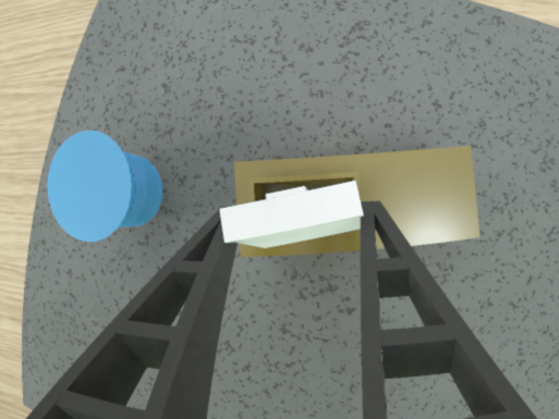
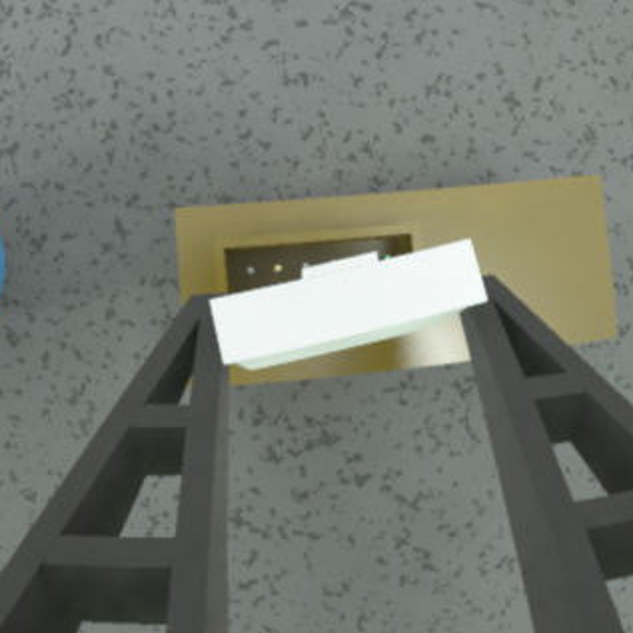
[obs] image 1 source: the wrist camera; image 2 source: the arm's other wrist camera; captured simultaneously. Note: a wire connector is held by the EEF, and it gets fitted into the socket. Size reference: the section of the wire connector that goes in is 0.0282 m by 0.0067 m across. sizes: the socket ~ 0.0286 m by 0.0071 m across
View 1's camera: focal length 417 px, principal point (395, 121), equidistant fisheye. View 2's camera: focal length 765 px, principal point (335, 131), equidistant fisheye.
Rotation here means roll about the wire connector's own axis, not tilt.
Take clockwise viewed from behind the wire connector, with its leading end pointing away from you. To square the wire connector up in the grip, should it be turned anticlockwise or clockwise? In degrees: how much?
clockwise, 10°

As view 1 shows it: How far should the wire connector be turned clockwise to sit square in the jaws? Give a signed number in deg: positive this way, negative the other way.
10

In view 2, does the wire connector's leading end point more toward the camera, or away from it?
away

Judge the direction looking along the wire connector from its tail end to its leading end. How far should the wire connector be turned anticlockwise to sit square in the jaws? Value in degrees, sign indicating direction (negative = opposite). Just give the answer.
-10

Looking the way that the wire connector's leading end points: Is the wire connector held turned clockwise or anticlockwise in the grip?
anticlockwise
